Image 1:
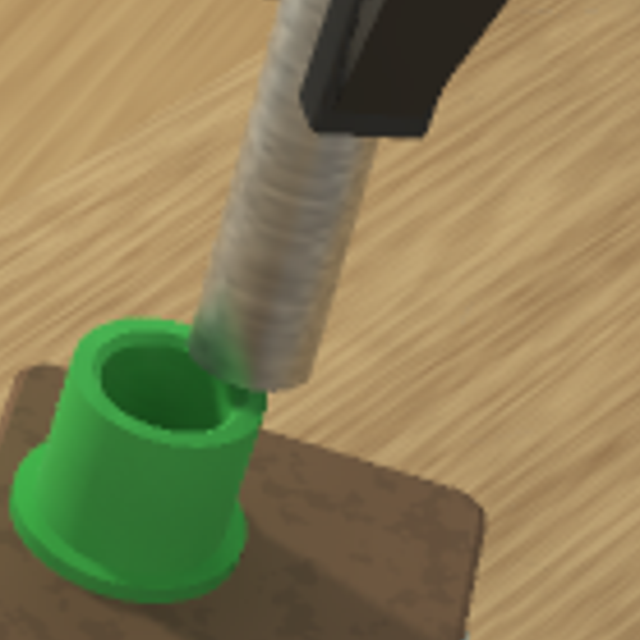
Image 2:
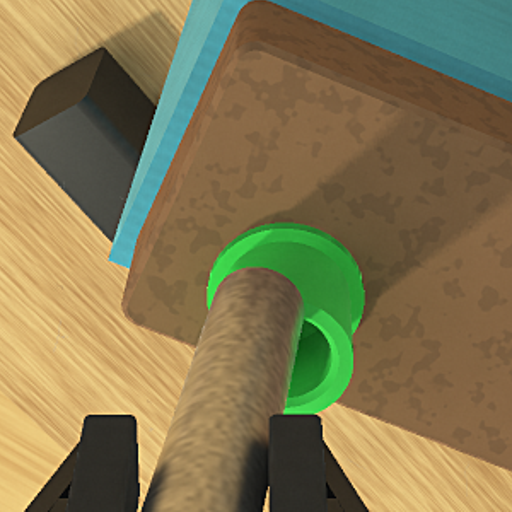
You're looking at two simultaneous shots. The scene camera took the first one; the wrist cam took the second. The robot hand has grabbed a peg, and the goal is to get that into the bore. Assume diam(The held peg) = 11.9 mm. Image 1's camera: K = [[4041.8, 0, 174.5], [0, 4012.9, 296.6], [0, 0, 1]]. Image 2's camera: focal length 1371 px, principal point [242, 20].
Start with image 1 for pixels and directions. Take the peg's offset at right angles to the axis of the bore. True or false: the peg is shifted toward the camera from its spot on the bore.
False

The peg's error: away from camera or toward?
Away from the camera.

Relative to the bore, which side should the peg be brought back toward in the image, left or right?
Left

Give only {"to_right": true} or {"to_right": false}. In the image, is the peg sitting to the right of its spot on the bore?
{"to_right": true}

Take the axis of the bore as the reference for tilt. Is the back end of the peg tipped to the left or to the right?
left

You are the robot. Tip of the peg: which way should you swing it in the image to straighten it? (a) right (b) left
b

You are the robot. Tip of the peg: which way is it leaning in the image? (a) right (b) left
a

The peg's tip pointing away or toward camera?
toward

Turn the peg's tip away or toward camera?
away
